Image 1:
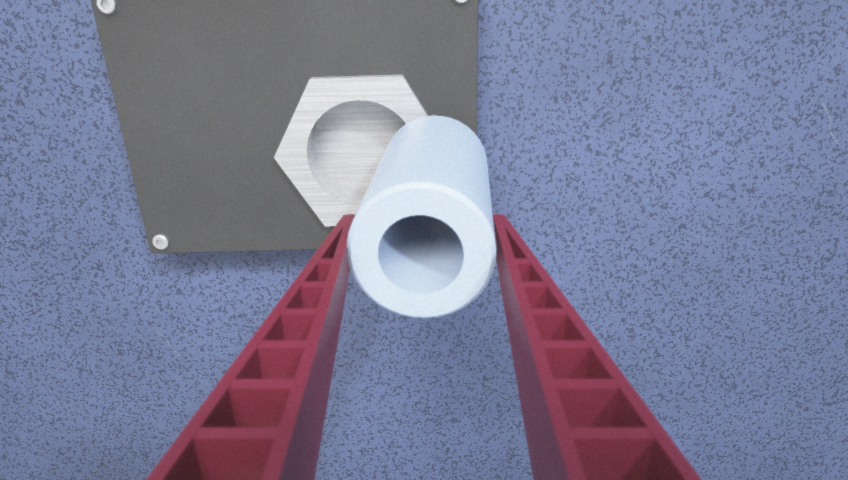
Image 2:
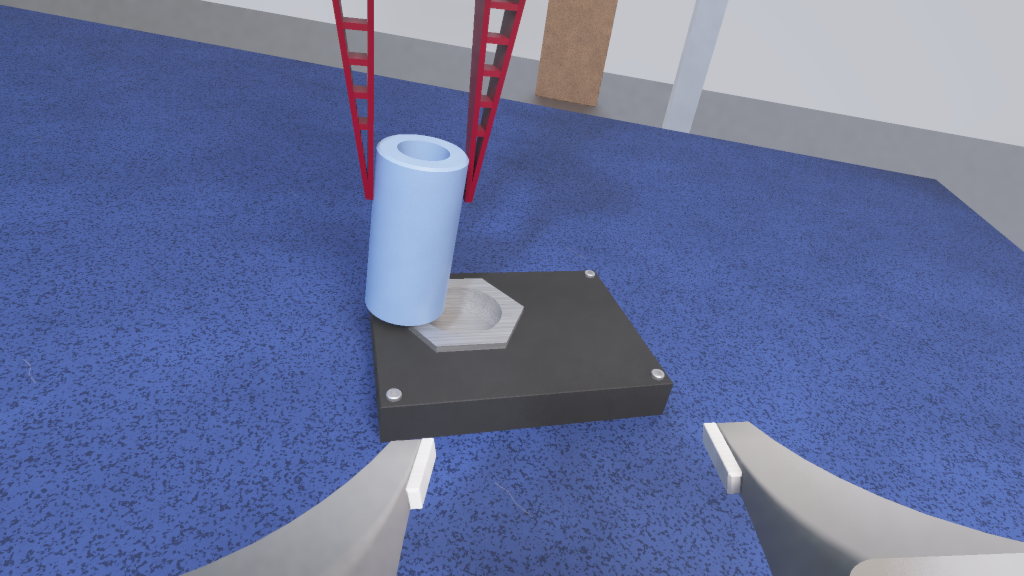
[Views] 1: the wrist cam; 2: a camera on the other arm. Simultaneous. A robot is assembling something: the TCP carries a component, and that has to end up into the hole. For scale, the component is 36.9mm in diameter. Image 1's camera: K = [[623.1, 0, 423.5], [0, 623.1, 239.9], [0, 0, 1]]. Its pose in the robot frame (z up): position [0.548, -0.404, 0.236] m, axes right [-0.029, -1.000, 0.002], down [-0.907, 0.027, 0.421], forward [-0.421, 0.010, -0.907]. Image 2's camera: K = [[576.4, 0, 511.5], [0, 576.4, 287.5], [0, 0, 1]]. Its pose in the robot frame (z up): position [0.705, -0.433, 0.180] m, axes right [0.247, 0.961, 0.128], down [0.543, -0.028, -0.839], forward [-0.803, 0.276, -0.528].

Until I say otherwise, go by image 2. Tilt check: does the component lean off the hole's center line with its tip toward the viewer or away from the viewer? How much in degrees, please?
away, 1 deg

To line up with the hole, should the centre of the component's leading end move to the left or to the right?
right

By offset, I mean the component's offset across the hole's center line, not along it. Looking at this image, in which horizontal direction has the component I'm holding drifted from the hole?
To the left.

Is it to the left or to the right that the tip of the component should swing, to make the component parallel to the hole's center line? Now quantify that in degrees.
right, 4 deg

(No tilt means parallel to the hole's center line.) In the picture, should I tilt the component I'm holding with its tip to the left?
No
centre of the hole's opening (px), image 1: (361, 155)
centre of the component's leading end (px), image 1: (435, 167)
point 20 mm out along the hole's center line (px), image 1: (356, 173)
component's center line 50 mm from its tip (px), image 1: (426, 218)
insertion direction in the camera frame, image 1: [0.00, -0.42, 0.91]
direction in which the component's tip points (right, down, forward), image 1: [0.06, -0.40, 0.92]
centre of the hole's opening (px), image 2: (461, 309)
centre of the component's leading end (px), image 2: (405, 301)
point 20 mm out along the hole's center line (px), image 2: (464, 273)
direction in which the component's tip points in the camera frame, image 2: [-0.20, 0.82, 0.53]
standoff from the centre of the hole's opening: 2.3 mm
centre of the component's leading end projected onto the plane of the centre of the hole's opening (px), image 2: (405, 305)
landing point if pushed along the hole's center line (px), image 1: (435, 165)

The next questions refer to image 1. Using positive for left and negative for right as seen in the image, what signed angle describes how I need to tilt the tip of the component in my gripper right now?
4°

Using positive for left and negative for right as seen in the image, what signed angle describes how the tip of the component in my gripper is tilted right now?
-4°
